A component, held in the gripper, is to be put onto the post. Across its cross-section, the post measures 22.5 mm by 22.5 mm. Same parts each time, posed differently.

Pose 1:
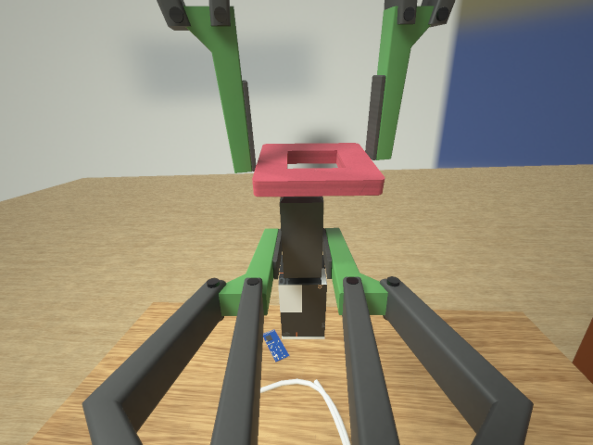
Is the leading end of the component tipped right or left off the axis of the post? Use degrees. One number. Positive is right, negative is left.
-0.9

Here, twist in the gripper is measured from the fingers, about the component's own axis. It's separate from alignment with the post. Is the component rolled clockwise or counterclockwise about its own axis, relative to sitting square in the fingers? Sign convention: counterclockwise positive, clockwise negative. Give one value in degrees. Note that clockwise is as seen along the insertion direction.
-10.1

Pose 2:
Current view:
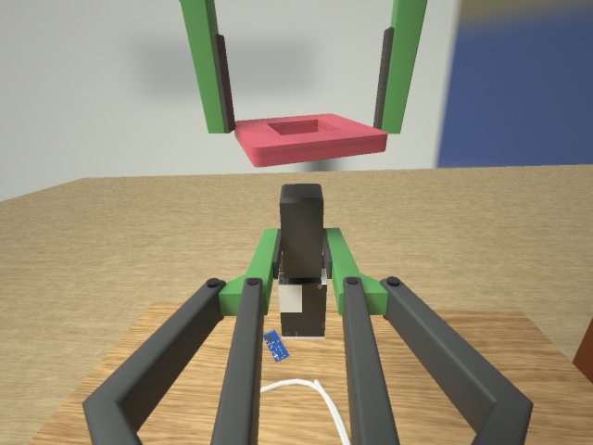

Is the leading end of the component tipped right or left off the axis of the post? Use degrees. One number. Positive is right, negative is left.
0.0

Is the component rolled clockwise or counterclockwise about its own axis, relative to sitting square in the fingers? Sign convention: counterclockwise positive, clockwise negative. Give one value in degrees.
+24.6

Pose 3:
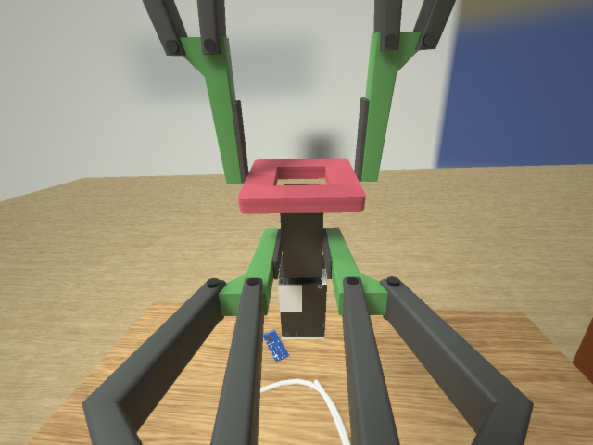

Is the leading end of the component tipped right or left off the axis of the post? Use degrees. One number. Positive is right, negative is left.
0.0

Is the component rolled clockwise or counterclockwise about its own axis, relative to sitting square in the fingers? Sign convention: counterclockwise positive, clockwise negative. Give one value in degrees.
0.0

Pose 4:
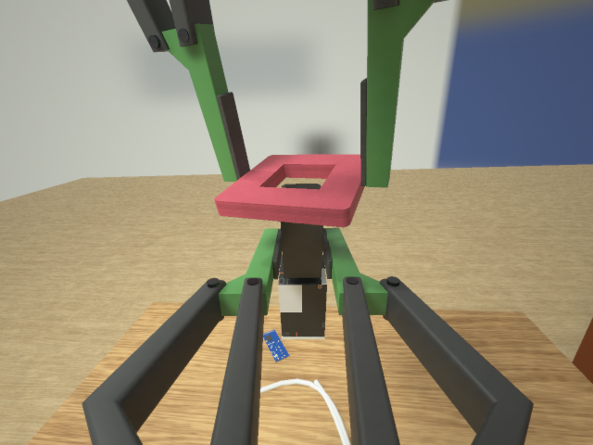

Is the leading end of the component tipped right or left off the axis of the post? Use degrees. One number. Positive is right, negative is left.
+6.0

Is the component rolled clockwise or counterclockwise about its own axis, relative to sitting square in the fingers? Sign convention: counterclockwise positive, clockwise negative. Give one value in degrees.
0.0

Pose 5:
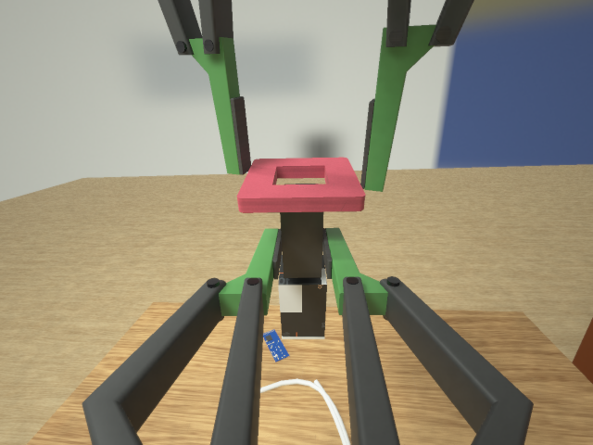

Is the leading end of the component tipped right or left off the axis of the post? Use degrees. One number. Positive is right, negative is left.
0.0

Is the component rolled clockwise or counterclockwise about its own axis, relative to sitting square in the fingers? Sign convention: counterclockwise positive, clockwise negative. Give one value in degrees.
+19.5
